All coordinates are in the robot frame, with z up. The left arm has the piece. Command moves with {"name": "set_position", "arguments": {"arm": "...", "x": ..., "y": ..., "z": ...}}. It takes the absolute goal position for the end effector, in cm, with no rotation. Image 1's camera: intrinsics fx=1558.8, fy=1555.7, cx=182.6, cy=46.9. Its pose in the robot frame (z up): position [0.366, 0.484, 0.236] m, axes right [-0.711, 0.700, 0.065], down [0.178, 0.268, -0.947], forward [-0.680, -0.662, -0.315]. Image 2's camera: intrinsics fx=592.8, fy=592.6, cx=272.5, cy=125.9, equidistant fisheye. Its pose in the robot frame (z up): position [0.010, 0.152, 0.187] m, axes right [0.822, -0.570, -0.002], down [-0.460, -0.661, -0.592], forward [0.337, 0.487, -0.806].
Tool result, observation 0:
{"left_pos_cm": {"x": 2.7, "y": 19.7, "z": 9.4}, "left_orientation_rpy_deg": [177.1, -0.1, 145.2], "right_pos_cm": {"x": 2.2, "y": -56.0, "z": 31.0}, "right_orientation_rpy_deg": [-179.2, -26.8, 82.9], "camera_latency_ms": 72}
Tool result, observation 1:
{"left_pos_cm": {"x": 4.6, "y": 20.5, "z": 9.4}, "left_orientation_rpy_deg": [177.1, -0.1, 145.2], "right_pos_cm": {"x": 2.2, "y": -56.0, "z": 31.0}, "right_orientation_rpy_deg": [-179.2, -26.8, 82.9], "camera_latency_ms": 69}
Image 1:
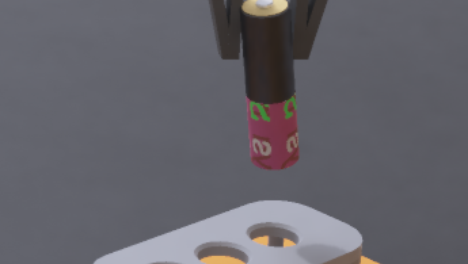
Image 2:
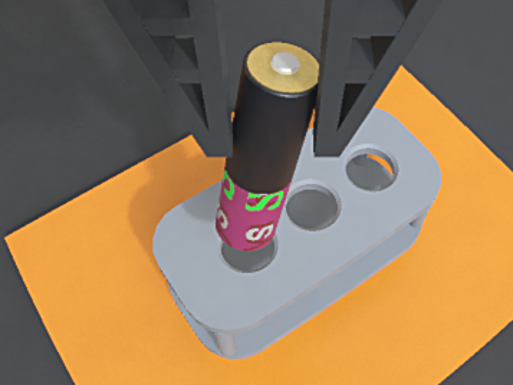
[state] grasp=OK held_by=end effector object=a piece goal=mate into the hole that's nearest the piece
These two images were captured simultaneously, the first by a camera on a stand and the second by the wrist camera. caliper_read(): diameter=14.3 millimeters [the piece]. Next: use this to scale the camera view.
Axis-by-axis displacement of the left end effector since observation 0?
{"x": 1.9, "y": 0.8, "z": 0.0}

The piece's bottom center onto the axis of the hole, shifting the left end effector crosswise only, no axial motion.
{"name": "set_position", "arguments": {"arm": "left", "x": 4.9, "y": 21.0, "z": 9.4}}
